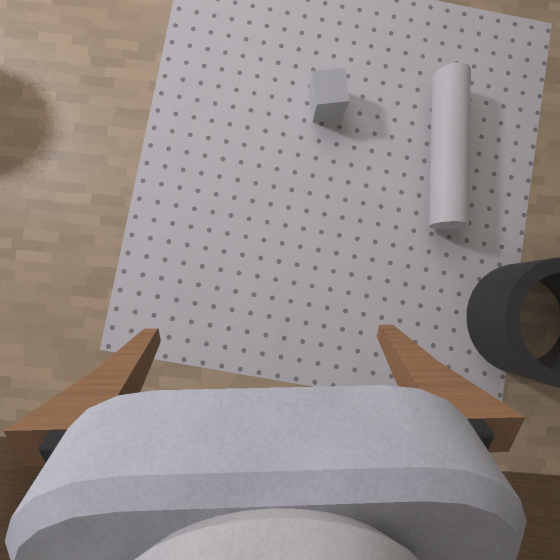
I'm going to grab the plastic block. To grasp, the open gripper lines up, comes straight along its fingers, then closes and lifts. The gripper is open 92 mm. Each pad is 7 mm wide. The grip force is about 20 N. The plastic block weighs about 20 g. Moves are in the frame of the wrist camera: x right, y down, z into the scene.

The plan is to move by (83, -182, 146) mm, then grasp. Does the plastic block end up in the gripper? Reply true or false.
false

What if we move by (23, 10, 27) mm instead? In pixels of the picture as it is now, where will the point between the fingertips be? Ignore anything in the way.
(317, 344)

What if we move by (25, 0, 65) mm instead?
(313, 315)
